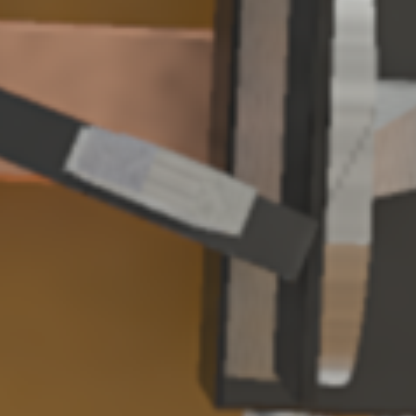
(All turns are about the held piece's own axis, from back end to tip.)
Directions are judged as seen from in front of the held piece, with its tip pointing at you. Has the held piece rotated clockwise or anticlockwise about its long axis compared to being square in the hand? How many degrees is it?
20° clockwise

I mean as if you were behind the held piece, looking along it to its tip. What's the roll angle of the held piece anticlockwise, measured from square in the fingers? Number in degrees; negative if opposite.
20

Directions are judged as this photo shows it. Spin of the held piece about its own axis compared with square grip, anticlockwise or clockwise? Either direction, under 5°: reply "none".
Clockwise

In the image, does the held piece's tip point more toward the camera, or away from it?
Toward

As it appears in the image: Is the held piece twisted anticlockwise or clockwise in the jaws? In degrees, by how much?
20° clockwise
